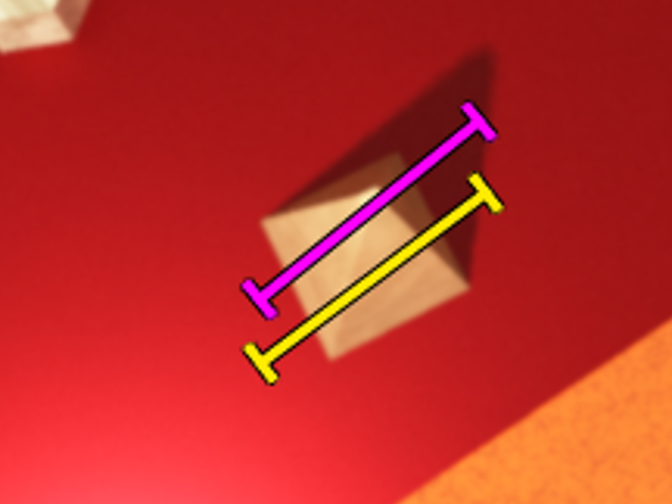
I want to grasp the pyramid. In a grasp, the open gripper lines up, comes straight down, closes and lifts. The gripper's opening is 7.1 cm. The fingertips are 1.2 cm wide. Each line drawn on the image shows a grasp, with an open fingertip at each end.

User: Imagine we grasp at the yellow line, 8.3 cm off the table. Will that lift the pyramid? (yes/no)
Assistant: no
